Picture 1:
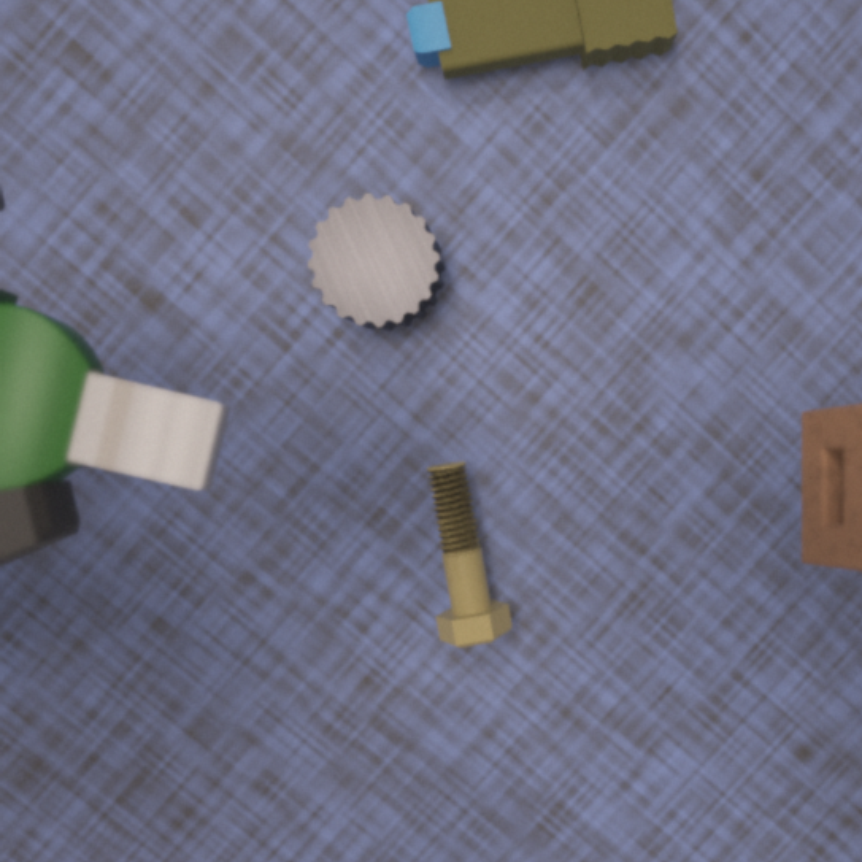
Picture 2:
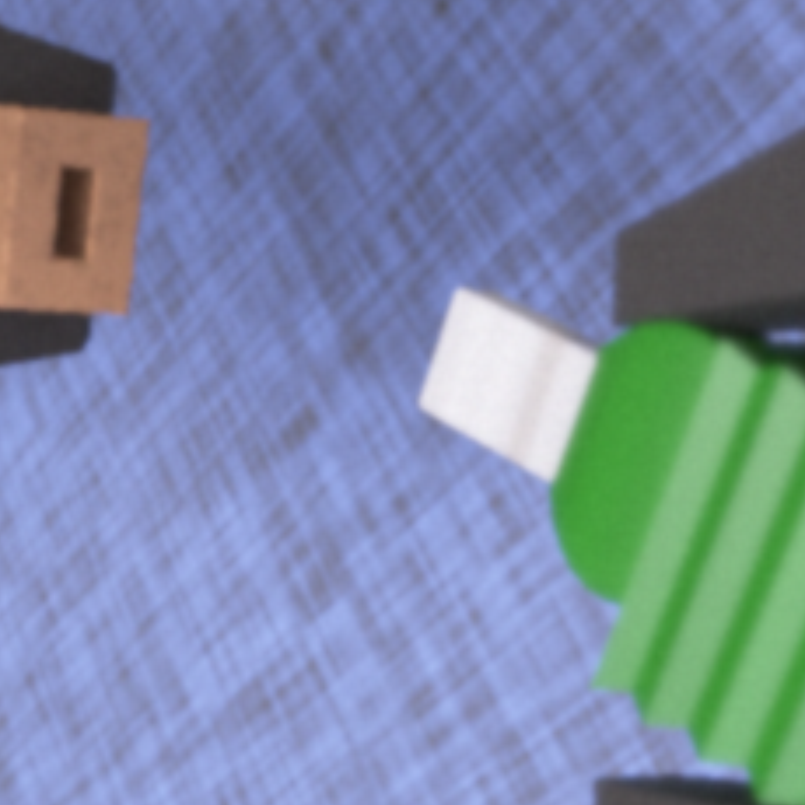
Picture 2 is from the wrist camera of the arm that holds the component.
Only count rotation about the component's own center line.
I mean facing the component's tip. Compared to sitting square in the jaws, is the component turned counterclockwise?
No
